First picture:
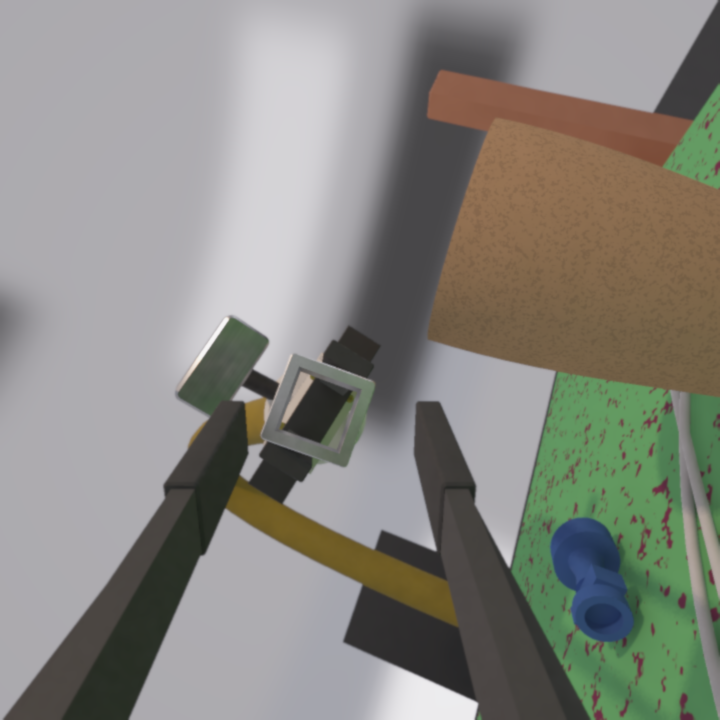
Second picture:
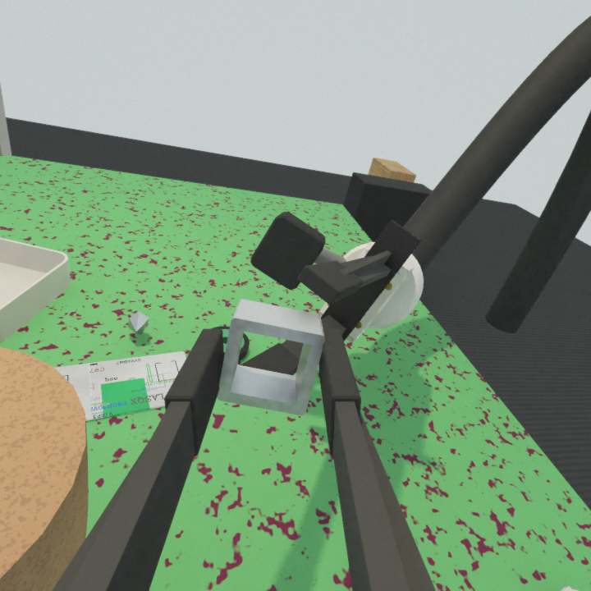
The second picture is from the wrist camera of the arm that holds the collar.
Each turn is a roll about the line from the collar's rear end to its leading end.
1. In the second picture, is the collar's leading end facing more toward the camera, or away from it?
Away

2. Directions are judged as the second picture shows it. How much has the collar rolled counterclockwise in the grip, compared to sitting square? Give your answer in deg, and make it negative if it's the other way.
-12.1
